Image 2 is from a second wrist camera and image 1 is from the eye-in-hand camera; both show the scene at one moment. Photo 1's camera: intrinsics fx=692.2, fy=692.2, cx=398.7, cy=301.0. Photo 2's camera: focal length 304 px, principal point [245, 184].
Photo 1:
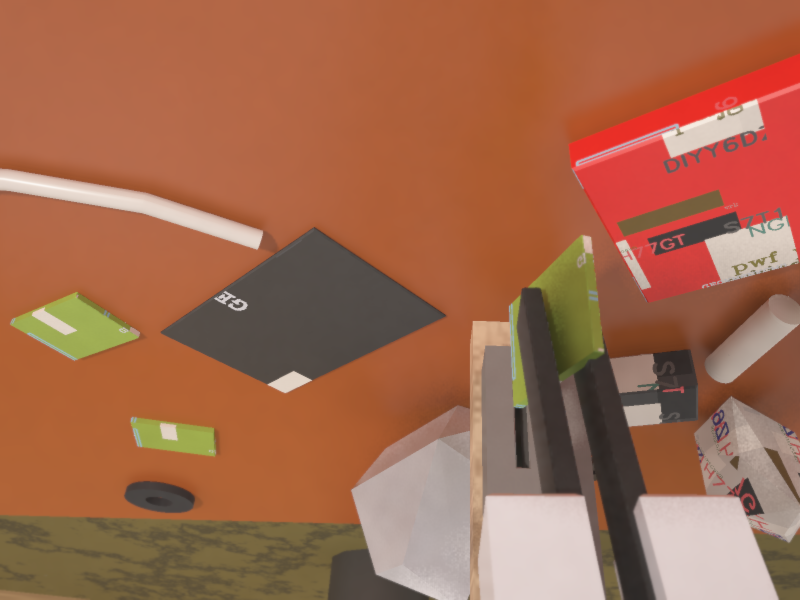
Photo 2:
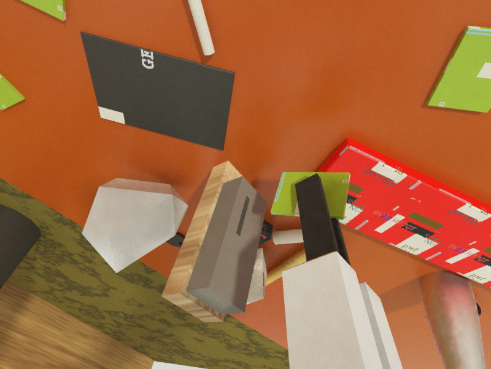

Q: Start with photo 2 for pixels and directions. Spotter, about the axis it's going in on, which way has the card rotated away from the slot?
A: Counterclockwise

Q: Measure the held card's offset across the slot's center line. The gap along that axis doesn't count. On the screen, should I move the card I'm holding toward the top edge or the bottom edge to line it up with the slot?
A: bottom

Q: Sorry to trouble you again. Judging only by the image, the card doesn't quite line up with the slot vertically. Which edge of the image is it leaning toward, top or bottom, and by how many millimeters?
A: Top, 5.5 mm

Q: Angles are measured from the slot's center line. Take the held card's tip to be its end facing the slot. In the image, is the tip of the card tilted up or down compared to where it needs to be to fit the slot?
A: up

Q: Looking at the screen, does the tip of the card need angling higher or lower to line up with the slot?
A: Lower

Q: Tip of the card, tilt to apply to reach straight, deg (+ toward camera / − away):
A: -8°

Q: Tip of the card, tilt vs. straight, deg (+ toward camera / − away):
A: 8°

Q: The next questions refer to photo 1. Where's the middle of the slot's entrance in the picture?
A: [521, 418]

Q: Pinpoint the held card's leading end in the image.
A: [515, 355]

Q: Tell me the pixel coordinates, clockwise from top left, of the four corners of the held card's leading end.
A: [508, 306], [517, 308], [522, 408], [513, 407]

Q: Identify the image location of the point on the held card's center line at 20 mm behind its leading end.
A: [560, 318]

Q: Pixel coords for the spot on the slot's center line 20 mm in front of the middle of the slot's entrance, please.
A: [531, 377]

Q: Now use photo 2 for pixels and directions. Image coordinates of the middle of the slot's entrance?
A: [243, 214]

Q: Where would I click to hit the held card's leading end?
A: [277, 192]

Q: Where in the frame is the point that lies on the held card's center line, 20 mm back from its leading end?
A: [319, 193]

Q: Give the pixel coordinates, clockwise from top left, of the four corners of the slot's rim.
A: [247, 194], [250, 198], [240, 236], [236, 233]

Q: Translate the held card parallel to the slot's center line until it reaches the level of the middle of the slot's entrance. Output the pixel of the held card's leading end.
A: [241, 204]

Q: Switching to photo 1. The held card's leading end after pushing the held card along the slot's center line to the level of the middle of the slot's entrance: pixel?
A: [504, 403]

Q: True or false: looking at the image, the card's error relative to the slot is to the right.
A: False
